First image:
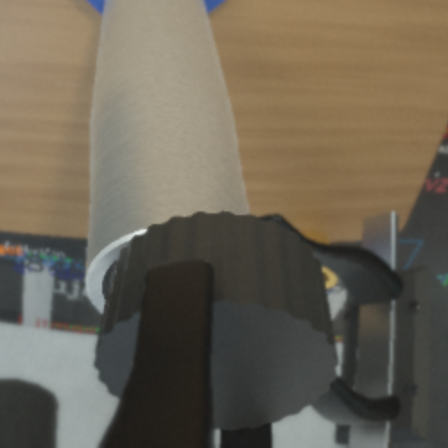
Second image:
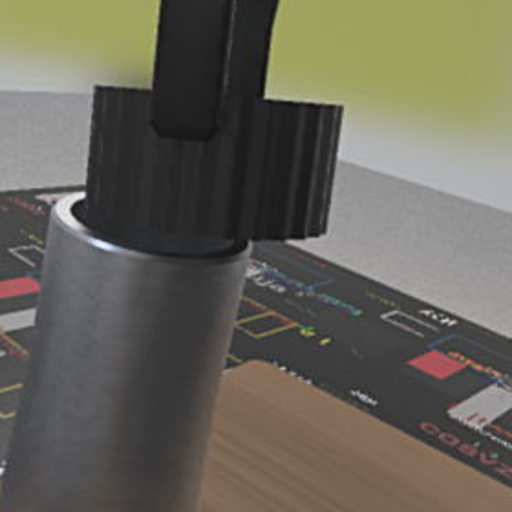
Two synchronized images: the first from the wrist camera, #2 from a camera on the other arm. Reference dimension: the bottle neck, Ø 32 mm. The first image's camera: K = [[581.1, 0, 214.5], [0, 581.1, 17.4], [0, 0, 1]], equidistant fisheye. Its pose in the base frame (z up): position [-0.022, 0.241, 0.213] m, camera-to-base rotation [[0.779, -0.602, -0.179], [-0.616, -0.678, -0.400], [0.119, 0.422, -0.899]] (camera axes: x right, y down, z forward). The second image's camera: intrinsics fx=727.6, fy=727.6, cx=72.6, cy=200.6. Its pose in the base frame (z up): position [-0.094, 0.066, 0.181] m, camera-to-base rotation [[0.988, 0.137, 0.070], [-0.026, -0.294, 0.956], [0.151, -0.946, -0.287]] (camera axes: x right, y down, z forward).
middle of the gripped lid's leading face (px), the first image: (217, 289)
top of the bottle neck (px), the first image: (175, 288)
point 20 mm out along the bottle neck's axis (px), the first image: (185, 384)
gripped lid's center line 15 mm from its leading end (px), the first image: (216, 359)
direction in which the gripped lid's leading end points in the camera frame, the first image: [0.02, -0.36, 0.93]
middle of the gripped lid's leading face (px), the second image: (202, 214)
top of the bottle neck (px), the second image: (151, 221)
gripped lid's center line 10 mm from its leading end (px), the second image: (209, 150)
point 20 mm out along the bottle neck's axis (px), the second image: (175, 96)
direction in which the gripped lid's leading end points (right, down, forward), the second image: [-0.08, 0.98, 0.15]
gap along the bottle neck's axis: 3.0 mm
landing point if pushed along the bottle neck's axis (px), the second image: (198, 232)
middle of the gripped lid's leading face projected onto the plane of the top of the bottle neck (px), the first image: (215, 277)
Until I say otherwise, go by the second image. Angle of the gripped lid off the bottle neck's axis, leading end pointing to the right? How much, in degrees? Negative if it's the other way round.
5
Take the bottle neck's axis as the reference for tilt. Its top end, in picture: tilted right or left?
left
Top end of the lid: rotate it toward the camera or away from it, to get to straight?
Toward
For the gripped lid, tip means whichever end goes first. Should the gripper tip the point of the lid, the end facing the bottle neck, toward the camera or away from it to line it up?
Away from it
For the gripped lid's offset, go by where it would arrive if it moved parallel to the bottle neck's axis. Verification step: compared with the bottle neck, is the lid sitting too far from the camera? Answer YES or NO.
NO
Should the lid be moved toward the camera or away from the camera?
away from the camera
